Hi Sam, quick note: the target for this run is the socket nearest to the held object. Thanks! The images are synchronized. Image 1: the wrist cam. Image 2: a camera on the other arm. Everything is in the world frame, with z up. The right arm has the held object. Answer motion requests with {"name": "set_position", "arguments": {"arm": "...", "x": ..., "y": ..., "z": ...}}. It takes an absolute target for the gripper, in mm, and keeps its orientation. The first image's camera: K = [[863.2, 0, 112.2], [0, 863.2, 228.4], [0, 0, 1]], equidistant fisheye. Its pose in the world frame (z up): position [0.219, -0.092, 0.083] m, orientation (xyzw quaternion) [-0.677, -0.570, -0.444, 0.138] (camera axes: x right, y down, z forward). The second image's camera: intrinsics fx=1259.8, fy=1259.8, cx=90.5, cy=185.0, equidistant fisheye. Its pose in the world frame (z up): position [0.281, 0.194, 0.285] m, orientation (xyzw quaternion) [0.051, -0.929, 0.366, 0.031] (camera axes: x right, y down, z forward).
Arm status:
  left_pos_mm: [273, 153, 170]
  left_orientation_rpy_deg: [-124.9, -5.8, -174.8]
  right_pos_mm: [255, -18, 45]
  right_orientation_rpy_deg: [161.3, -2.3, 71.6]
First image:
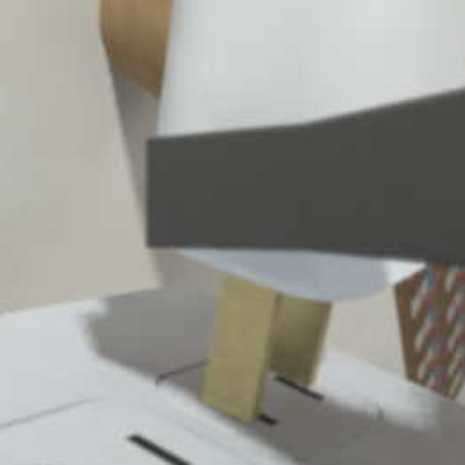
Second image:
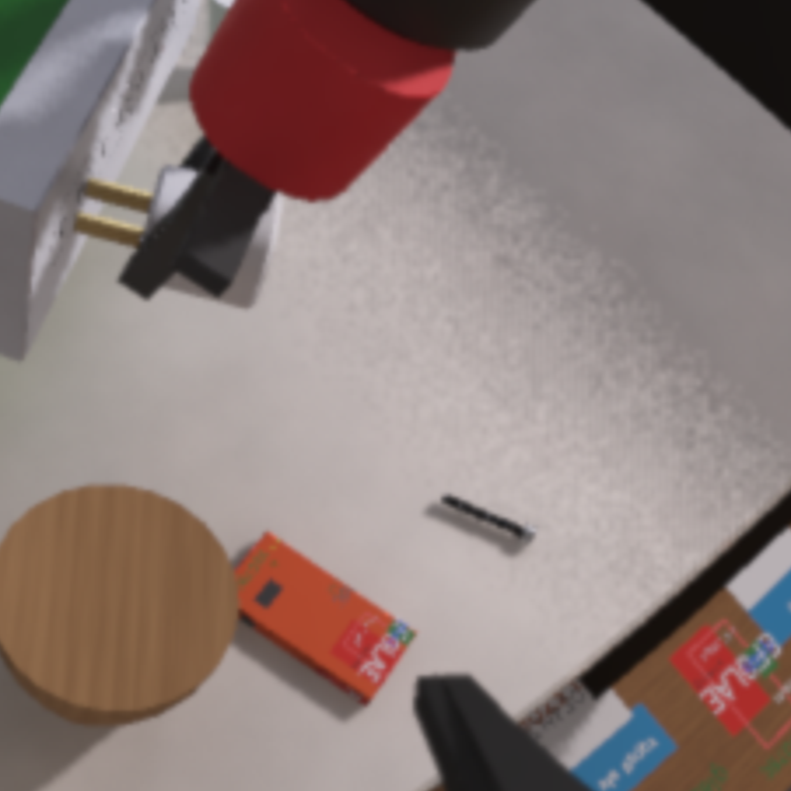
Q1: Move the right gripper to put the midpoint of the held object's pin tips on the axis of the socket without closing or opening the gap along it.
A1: {"name": "set_position", "arguments": {"arm": "right", "x": 256, "y": -15, "z": 45}}
